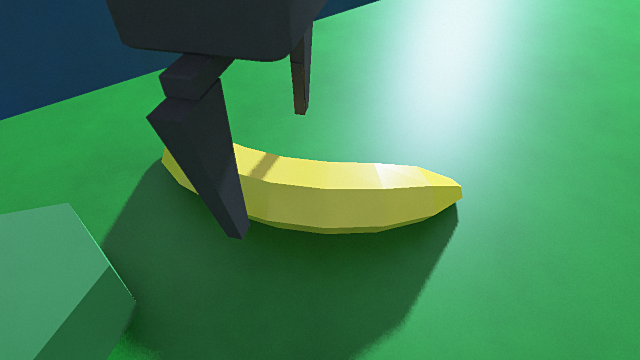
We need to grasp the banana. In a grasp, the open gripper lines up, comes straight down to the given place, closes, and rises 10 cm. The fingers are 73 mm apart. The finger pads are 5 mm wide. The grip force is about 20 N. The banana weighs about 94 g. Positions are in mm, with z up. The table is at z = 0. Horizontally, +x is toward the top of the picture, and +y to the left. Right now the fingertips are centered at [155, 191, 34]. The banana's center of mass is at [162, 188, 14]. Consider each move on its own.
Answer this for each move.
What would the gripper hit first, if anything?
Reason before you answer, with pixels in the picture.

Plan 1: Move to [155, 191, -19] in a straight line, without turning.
Path of the gripper's tip: [276, 161] to [285, 238]
Height above the table: 34 mm to -19 mm
After 36 mm, a finger hits the table at [261, 279].
Answer: The table

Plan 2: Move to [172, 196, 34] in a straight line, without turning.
Path of the gripper's tip: [276, 161] to [268, 137]
Height above the table: 34 mm to 34 mm
Nothing is in the way.
Answer: Nothing
